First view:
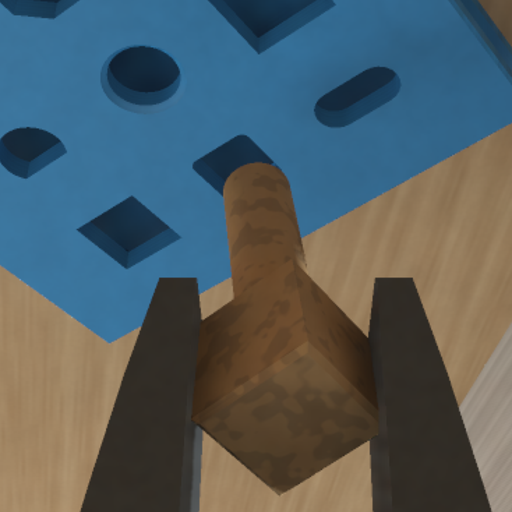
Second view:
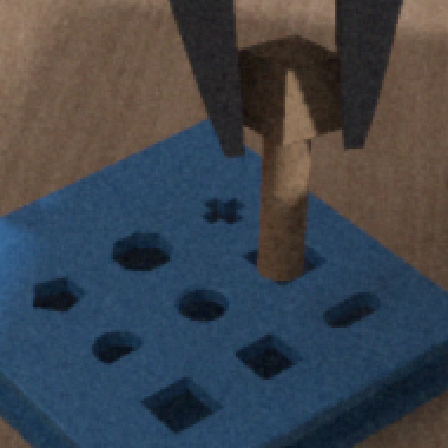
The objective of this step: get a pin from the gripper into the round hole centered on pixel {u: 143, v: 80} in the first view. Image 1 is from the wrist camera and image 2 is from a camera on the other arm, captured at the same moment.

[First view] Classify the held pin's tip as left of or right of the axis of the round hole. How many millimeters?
right, 12 mm

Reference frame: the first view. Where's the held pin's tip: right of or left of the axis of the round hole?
right

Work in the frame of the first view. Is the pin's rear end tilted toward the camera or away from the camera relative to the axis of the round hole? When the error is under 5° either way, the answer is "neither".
toward

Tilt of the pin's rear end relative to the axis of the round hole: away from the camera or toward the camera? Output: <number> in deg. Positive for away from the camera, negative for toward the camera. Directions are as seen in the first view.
-12

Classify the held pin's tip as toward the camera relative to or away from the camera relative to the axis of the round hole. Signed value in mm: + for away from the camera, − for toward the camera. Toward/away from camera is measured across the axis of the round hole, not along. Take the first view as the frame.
5
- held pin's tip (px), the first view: [256, 192]
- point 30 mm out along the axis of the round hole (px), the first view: [124, 291]
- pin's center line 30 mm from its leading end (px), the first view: [287, 386]
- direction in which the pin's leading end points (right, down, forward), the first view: [-0.10, -0.51, 0.85]
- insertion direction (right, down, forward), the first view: [-0.04, -0.68, 0.73]
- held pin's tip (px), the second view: [280, 269]
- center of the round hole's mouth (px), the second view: [203, 302]
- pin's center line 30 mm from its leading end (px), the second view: [290, 82]
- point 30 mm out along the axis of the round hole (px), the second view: [197, 145]
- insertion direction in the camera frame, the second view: [0.02, 0.75, 0.66]
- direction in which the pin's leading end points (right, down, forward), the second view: [-0.03, 0.87, 0.49]
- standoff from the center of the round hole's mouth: 11 mm
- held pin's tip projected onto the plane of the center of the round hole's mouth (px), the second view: [280, 326]
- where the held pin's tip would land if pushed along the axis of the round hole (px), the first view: [254, 123]
